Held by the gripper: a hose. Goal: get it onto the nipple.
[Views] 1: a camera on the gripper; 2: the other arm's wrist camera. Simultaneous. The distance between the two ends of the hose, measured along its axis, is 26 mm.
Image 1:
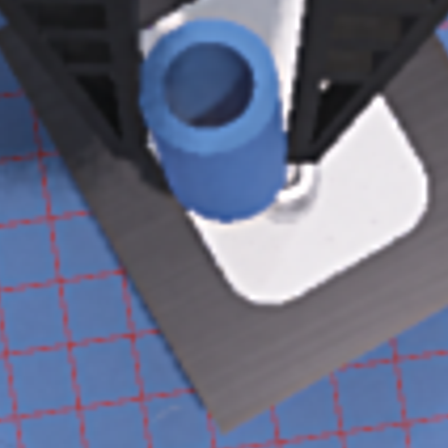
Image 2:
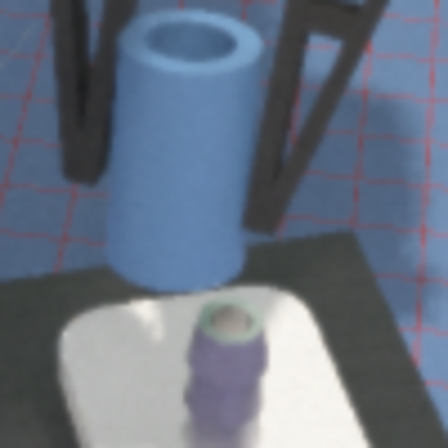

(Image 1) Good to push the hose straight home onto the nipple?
Not yet. Swing the hose's top 2.2° to the right and 11.4° toward the bottom of the picture, pivoting on its bottom. Move the hose 6.9 mm to the right. Then push it straight on.
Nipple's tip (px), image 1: (284, 171)
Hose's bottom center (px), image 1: (228, 164)
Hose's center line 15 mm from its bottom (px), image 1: (217, 122)
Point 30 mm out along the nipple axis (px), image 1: (283, 138)
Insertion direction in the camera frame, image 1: [0.03, -0.02, 1.00]
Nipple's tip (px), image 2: (231, 320)
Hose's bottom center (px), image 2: (174, 257)
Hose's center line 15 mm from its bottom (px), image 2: (183, 136)
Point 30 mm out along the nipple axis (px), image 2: (249, 110)
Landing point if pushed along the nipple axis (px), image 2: (171, 306)
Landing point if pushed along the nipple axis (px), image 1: (230, 171)
